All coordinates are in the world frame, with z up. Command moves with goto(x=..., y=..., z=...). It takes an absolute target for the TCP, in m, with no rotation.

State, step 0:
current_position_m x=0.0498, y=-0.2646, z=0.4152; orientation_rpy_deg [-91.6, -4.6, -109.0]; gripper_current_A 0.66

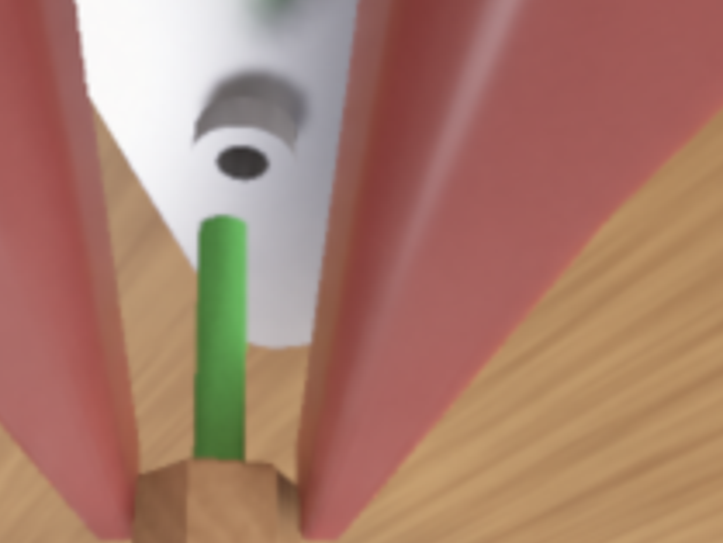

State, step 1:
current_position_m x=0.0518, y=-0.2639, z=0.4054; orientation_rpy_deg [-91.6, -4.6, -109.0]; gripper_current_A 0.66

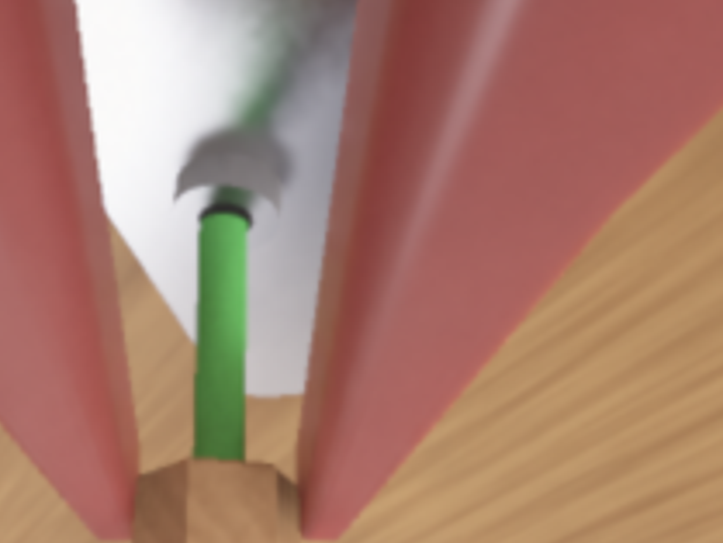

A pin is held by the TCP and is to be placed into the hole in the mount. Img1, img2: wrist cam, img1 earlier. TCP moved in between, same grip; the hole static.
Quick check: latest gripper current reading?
0.66 A
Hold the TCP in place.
goto(x=0.0518, y=-0.2639, z=0.4054)
